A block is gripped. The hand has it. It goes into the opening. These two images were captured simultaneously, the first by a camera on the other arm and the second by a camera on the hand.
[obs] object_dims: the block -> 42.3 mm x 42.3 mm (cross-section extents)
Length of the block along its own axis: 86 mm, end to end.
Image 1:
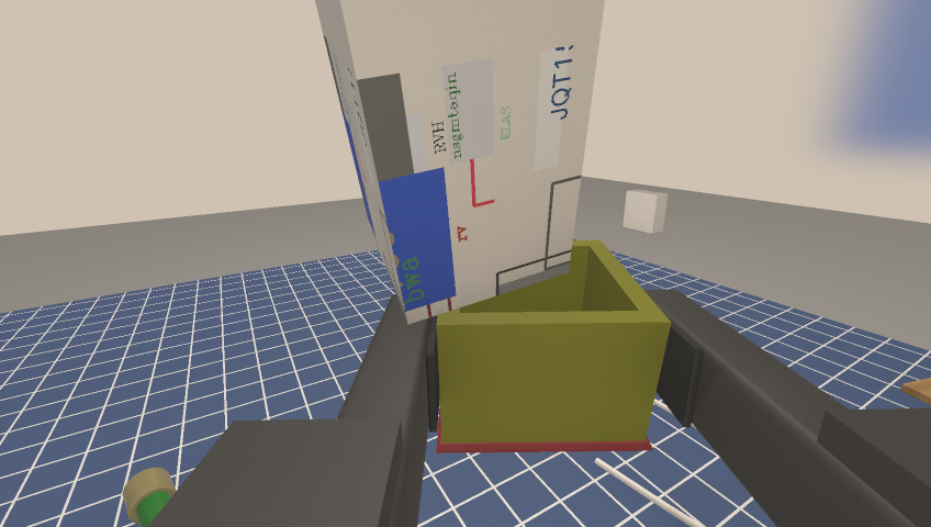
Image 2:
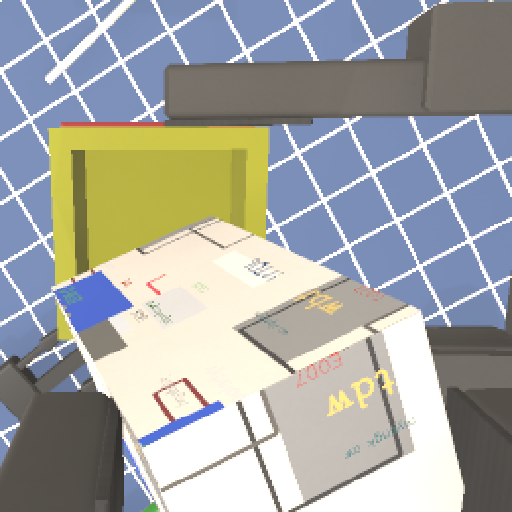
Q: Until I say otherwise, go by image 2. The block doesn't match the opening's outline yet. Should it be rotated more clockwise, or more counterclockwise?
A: It should be rotated more clockwise.

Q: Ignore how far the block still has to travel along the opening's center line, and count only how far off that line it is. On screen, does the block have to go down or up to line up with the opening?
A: Up

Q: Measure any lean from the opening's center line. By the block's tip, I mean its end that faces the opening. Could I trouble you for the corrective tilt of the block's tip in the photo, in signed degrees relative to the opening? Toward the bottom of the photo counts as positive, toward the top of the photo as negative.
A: +2°

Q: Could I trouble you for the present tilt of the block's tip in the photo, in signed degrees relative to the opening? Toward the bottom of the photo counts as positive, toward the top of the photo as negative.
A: -2°

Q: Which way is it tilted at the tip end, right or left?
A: left

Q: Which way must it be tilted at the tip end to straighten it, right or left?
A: right

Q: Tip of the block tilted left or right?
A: Left

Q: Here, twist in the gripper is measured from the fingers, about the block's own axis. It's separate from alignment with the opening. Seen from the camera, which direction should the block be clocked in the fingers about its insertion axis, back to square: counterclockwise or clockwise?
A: clockwise

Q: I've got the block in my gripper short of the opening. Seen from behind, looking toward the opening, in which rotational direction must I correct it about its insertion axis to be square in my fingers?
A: Clockwise

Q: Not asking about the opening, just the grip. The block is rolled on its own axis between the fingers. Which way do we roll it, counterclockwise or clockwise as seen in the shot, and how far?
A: Clockwise, 21°
